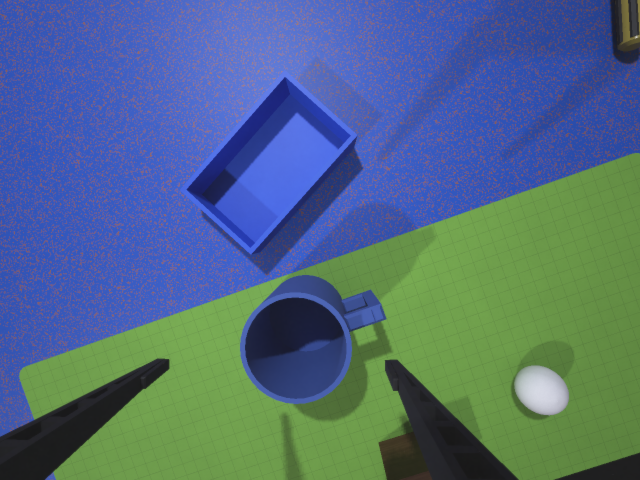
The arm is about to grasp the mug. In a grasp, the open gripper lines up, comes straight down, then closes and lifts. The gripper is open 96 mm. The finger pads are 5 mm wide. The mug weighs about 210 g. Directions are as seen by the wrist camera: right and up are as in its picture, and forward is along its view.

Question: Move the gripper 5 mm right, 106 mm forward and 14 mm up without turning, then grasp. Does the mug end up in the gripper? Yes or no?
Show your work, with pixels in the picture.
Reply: Open fingertips: (239, 293) and (362, 293)
Their height above the table: 58 mm
Way in: clear.
The fingers overlap it by 33 mm from their tips.
They meet a corner or a slope.
That's too steep for friction to hold.
Answer: No

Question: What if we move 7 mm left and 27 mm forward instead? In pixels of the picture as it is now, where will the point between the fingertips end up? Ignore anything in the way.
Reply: (269, 343)

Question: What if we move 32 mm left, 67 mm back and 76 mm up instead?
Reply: (97, 152)
